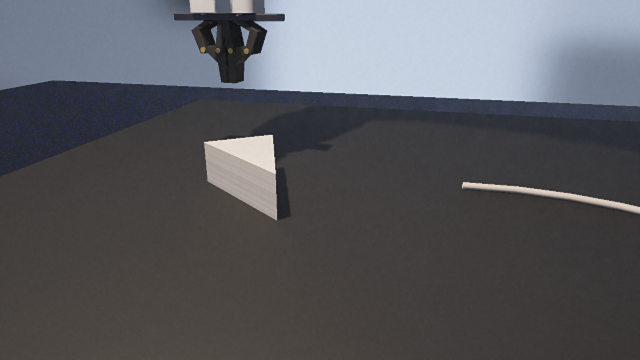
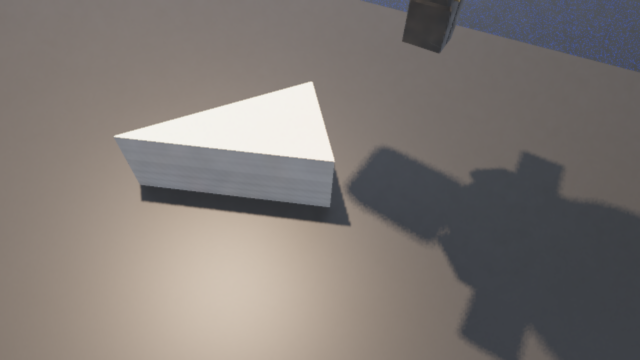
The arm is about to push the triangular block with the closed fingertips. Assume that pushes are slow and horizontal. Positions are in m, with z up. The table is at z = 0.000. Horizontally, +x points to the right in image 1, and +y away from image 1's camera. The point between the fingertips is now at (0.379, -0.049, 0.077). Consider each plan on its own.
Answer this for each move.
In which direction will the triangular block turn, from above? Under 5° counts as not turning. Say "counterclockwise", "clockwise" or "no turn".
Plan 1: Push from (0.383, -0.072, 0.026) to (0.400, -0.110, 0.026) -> no turn
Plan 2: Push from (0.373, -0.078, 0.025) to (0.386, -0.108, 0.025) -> counterclockwise
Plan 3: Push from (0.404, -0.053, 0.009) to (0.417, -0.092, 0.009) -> clockwise
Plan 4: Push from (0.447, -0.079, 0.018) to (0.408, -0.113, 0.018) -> counterclockwise
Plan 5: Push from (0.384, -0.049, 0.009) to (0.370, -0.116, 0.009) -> counterclockwise
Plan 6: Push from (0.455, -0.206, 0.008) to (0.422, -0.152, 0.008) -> clockwise
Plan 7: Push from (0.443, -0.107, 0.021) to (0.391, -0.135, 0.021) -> clockwise
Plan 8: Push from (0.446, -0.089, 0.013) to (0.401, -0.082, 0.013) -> counterclockwise
